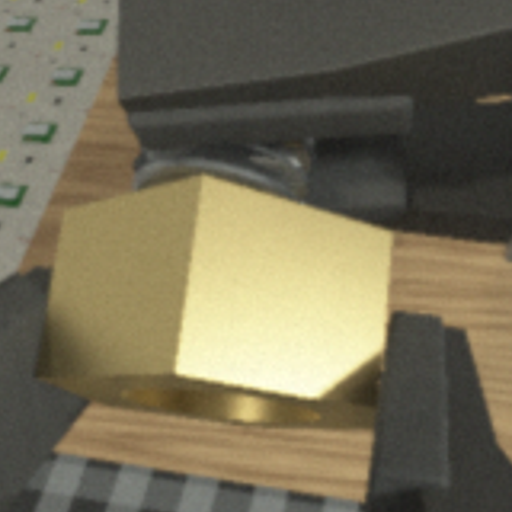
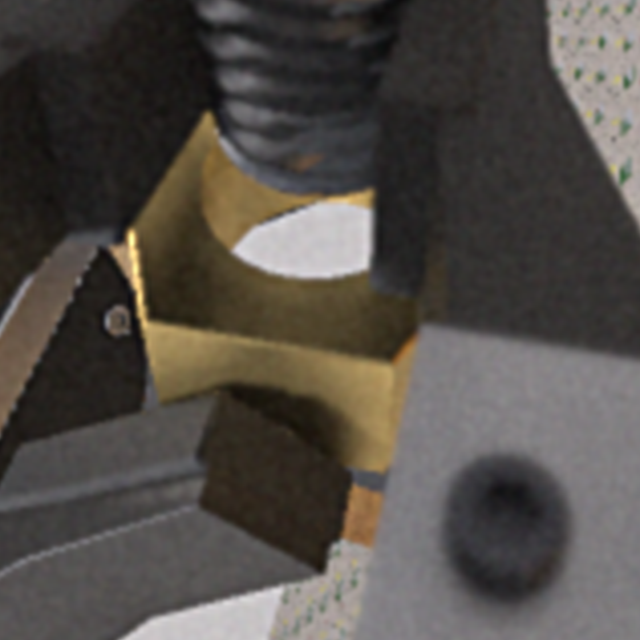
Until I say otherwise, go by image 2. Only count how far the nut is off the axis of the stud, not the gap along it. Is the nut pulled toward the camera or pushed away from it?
pulled

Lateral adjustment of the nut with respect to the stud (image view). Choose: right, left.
Right

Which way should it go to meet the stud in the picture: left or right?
Right

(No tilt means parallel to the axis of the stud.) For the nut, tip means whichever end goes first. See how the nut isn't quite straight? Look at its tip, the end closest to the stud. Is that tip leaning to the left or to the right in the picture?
Right

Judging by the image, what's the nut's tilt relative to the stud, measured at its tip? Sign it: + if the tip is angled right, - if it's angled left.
3°

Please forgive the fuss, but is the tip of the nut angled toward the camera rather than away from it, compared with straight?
No
